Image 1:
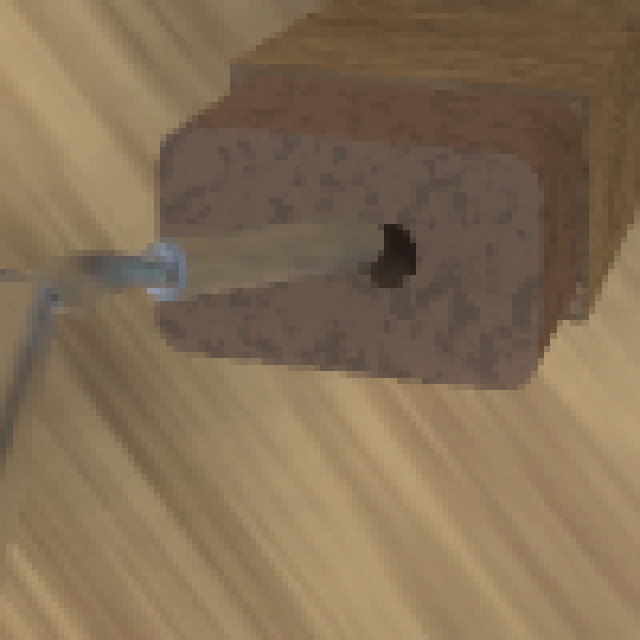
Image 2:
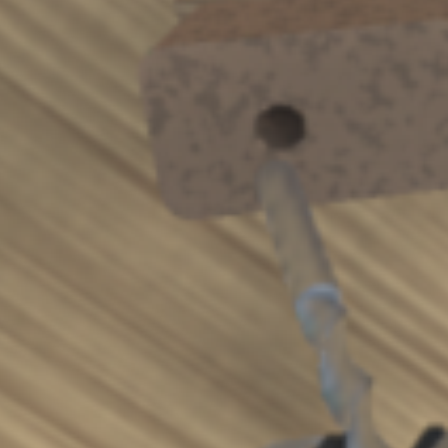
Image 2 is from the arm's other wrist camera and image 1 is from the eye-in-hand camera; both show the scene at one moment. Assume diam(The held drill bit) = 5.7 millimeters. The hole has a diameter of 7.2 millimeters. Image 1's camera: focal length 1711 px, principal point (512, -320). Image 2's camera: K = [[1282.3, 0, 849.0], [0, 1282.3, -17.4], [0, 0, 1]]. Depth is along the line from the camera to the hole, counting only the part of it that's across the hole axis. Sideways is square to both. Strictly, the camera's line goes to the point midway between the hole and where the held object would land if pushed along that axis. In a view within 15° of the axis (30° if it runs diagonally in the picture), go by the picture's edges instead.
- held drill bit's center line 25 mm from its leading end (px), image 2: (307, 269)
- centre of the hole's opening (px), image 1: (386, 254)
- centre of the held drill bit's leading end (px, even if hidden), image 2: (275, 175)
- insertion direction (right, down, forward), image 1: [0.21, -0.01, 0.98]
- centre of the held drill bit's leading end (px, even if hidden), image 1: (366, 238)
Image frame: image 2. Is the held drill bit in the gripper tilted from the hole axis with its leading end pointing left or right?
left
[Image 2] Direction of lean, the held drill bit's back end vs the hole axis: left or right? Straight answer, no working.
right
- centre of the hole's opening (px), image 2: (280, 127)
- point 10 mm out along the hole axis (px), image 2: (265, 152)
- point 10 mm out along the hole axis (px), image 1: (360, 285)
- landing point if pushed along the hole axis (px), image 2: (286, 155)
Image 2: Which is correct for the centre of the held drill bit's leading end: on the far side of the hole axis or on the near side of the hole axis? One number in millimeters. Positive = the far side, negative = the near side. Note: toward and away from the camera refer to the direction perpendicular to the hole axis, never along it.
3.6
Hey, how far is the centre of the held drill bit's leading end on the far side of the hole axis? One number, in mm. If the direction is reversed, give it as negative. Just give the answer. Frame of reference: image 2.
3.6
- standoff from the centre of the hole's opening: 7.9 mm
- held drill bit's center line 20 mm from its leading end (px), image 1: (251, 256)
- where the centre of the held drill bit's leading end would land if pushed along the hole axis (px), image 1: (386, 216)
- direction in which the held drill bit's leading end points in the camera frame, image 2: [-0.51, -0.37, 0.77]
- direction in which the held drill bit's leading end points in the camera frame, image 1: [0.51, 0.18, 0.84]
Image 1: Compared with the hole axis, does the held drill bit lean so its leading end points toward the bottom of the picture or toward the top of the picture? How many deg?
11° down
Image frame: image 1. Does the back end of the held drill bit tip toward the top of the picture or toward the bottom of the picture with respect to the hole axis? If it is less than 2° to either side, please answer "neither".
up
